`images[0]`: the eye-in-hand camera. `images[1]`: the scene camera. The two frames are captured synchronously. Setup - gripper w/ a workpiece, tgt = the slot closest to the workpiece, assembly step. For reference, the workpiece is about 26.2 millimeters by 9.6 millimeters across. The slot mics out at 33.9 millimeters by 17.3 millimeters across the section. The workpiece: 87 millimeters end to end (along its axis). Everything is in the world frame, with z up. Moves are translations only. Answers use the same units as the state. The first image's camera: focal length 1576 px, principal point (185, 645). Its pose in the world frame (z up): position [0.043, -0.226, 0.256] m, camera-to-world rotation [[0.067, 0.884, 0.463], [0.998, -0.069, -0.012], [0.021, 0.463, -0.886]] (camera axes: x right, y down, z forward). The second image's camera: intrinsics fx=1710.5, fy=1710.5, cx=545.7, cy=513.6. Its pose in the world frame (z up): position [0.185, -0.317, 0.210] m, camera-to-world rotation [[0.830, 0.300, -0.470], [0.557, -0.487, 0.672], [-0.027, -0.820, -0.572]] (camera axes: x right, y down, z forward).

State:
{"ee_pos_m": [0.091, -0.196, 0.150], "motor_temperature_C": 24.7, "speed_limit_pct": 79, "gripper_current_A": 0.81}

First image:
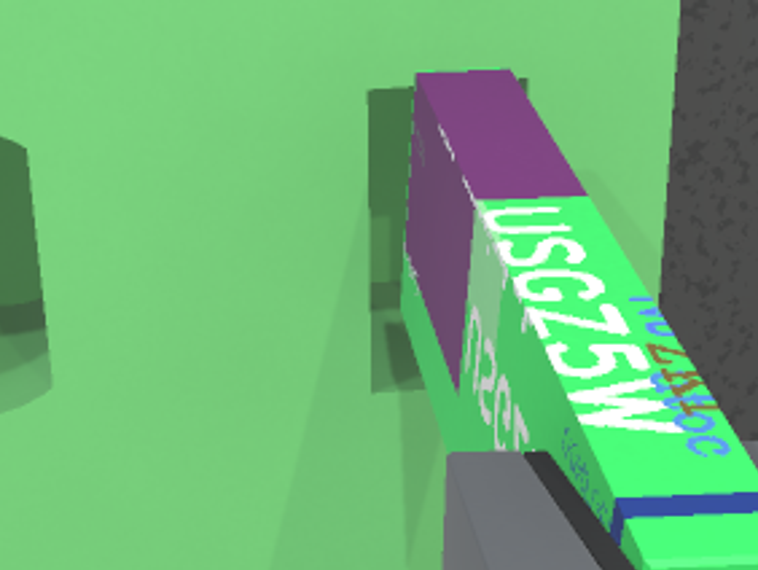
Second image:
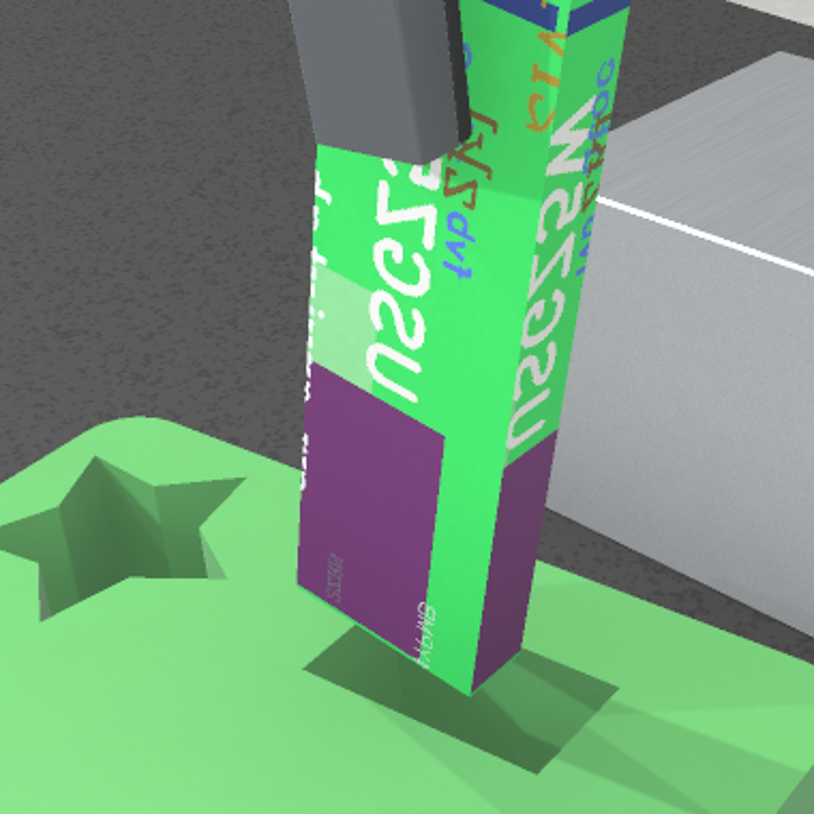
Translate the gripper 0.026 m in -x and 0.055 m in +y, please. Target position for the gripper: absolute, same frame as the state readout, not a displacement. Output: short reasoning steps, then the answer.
Now at [0.091, -0.196, 0.150]
Move by [-0.026, 0.055, 0.000]
x: 0.091 - 0.026 = 0.065
y: -0.196 + 0.055 = -0.141
z: 0.150 + 0.000 = 0.150
Final answer: [0.065, -0.141, 0.150]

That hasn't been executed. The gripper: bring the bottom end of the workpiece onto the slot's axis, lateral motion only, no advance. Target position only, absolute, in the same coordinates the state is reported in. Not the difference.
[0.098, -0.195, 0.150]
